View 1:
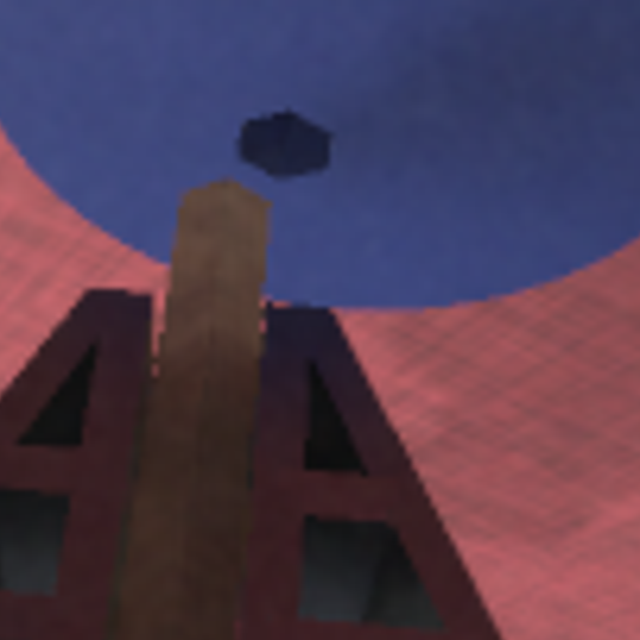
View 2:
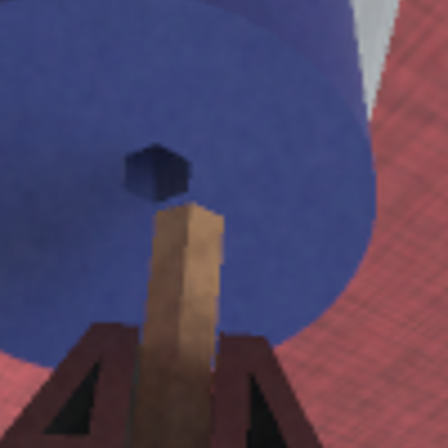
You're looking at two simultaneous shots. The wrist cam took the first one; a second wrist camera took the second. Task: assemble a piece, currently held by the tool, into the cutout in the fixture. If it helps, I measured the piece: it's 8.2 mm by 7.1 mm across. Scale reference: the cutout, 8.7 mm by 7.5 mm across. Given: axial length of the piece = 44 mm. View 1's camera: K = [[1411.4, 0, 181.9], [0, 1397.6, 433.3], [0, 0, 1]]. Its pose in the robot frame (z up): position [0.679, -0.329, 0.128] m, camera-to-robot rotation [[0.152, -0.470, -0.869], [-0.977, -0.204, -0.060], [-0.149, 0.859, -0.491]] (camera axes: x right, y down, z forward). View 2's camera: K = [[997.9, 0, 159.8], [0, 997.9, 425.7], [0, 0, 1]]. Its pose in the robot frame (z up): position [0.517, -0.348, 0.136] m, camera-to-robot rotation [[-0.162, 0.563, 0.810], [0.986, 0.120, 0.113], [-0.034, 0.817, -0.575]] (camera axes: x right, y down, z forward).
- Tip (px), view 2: (189, 224)
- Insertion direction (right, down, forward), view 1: [0.15, -0.86, 0.49]
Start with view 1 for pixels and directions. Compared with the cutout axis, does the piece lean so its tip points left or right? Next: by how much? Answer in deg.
2° left
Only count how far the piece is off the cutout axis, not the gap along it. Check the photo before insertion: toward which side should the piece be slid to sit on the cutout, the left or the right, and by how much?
The right, 3.9 mm
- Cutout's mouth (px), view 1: (284, 146)
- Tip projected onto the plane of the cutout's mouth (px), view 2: (190, 175)
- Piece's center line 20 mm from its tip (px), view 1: (203, 399)
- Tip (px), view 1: (224, 215)
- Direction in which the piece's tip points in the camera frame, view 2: [0.09, -0.91, 0.40]
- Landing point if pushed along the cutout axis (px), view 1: (237, 142)
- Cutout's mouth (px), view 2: (155, 174)
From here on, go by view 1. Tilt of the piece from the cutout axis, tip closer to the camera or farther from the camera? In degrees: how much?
11° farther
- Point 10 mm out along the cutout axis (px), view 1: (270, 242)
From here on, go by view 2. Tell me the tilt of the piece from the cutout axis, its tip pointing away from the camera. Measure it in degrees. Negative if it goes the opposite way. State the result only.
-11
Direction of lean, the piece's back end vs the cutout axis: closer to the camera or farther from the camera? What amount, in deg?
11° farther
